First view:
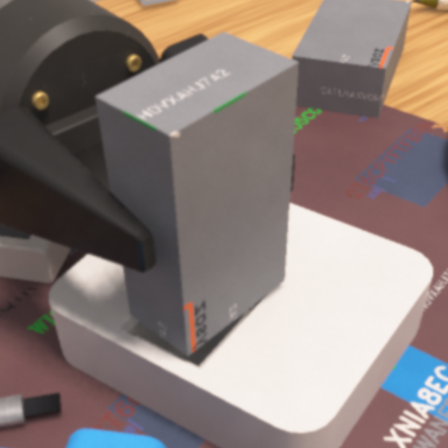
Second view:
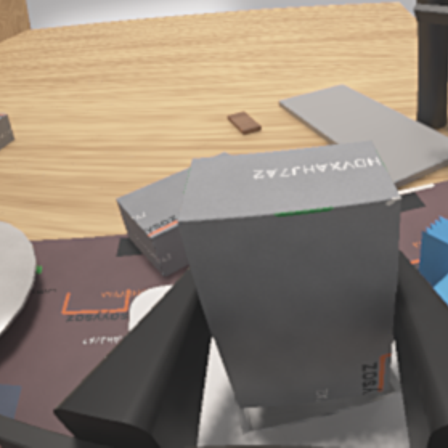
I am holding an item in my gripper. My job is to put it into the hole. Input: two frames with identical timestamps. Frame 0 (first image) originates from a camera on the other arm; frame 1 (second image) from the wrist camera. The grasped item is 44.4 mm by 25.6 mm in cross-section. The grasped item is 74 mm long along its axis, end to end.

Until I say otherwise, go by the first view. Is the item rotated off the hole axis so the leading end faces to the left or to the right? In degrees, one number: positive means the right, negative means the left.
0.0
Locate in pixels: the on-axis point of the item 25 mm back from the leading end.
(206, 236)
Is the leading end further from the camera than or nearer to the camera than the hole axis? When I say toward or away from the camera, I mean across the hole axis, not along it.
nearer
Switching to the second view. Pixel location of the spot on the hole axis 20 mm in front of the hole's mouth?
(306, 342)
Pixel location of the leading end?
(309, 369)
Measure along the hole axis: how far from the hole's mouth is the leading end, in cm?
0.24 cm
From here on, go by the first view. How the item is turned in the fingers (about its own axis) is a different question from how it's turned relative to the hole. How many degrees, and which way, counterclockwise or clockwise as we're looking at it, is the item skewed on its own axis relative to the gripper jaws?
6.7 degrees counterclockwise
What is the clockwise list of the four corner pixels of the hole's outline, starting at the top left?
(127, 327), (210, 246), (277, 275), (198, 362)
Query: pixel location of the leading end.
(209, 297)
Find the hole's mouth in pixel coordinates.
(205, 300)
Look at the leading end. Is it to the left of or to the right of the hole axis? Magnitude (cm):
right, 0.13 cm
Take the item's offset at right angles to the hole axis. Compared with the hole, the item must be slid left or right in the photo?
Left
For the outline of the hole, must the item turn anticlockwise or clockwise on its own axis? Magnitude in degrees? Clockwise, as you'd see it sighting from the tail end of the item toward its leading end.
anticlockwise, 9.5°
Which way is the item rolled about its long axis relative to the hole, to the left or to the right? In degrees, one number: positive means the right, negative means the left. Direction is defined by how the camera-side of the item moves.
-9.5
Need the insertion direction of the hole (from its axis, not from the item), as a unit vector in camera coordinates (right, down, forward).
[0.03, 0.67, 0.75]
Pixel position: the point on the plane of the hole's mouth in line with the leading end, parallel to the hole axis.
(209, 303)
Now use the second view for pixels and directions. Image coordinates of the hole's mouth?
(311, 377)
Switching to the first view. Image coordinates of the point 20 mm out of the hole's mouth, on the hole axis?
(202, 252)
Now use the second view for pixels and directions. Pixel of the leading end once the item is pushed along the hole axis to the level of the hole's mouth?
(310, 373)
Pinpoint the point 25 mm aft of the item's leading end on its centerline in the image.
(303, 321)
